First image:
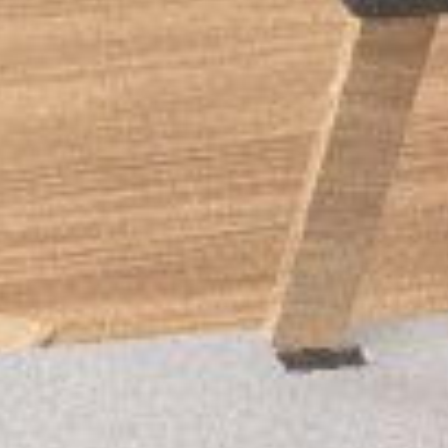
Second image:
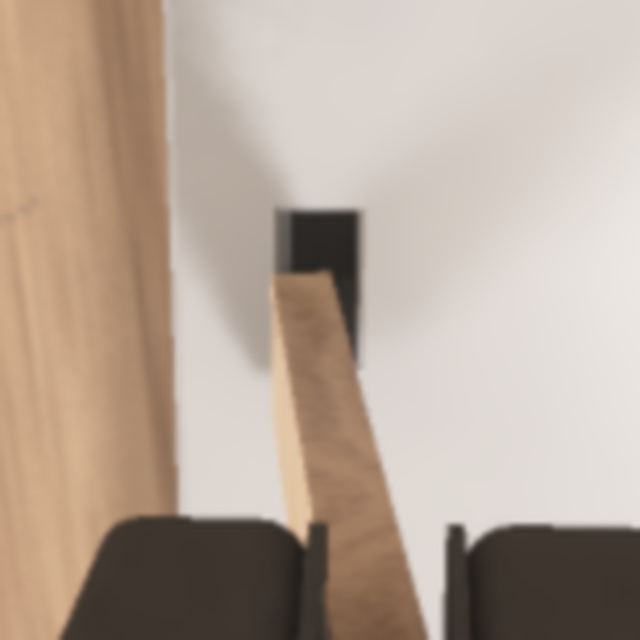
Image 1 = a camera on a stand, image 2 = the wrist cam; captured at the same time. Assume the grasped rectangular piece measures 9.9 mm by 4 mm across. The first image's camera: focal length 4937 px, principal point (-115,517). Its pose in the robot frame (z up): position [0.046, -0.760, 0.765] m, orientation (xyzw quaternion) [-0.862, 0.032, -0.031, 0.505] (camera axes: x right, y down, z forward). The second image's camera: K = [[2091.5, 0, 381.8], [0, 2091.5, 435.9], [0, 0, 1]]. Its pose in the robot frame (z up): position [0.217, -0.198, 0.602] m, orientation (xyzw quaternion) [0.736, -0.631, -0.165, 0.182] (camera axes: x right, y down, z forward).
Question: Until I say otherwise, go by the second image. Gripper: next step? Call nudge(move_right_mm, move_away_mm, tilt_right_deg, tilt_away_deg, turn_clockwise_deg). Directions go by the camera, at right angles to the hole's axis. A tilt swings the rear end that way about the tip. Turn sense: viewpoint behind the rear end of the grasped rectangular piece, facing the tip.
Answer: nudge(0.9, -3.2, -5, 9, 0)
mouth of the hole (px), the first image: (325,358)
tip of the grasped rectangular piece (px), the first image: (300,342)
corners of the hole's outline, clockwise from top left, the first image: (277,352), (360,345), (373,364), (289,371)
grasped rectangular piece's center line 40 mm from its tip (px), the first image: (377,76)
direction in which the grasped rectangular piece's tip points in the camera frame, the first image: [-0.19, 0.82, 0.54]
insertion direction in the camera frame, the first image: [-0.02, 0.87, 0.49]
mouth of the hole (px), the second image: (319,289)
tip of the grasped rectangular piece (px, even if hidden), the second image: (300,341)
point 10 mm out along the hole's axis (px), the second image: (313,354)
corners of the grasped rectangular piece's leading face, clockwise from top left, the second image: (278,279), (321,278), (321,402), (279,403)
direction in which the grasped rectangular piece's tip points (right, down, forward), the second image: [-0.09, -0.33, 0.94]
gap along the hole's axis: 0.19 cm
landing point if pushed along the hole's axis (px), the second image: (301,329)
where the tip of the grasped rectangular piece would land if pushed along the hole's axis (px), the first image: (300,356)
